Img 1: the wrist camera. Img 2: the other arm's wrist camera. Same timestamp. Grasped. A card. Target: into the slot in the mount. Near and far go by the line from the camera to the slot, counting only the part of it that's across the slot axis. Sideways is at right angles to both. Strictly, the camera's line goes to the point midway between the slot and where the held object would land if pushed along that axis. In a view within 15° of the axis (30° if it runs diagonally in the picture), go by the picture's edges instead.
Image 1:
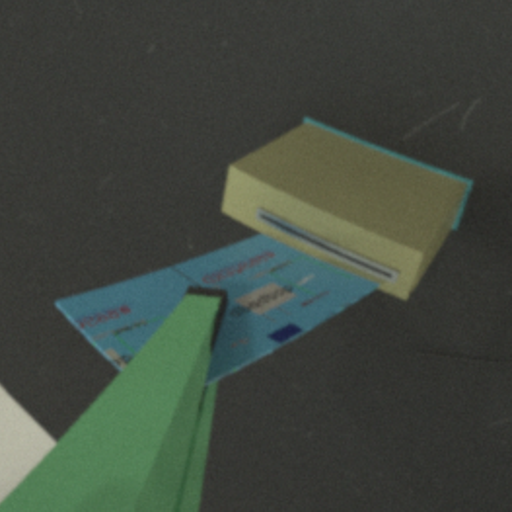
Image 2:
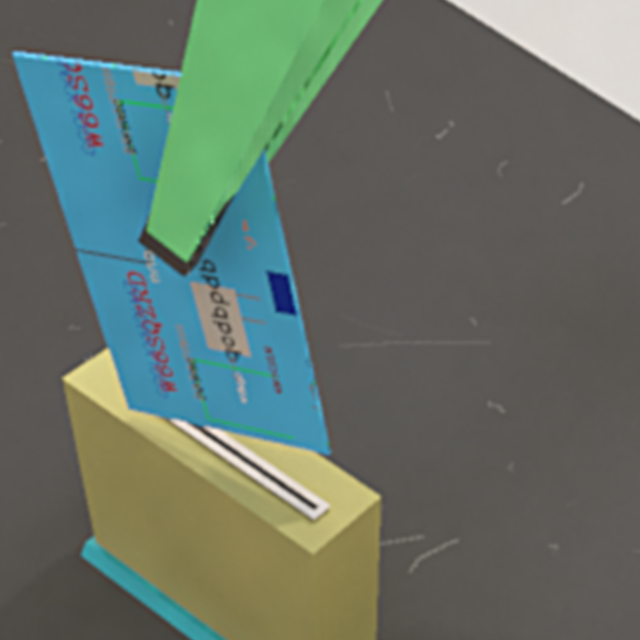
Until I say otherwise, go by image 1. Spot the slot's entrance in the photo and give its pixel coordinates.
(323, 246)

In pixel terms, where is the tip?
(316, 258)

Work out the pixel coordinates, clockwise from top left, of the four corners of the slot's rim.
(261, 213), (391, 274), (390, 277), (260, 217)

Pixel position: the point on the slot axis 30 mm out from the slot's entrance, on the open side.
(280, 286)

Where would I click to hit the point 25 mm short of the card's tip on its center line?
(265, 283)

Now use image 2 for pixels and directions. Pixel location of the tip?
(226, 431)

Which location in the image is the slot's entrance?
(228, 447)

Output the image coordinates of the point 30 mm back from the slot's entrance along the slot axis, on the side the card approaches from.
(219, 352)

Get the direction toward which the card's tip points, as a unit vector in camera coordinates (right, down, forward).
[0.08, 0.75, 0.65]

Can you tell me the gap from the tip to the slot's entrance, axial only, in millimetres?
7.3 mm

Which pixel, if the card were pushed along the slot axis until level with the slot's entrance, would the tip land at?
(228, 452)

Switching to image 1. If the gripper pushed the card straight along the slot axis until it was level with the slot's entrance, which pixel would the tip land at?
(325, 249)

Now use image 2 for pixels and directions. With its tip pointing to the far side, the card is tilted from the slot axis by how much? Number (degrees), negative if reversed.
-11

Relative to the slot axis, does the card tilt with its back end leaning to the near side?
no

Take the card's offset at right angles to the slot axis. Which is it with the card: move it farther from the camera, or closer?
Move it farther from the camera, 1.7 mm.

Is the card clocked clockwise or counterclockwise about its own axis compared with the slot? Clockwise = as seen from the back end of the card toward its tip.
counterclockwise

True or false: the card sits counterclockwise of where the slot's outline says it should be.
True.

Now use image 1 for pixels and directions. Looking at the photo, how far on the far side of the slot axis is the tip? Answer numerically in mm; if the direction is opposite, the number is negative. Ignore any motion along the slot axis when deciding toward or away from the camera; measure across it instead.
+0.5
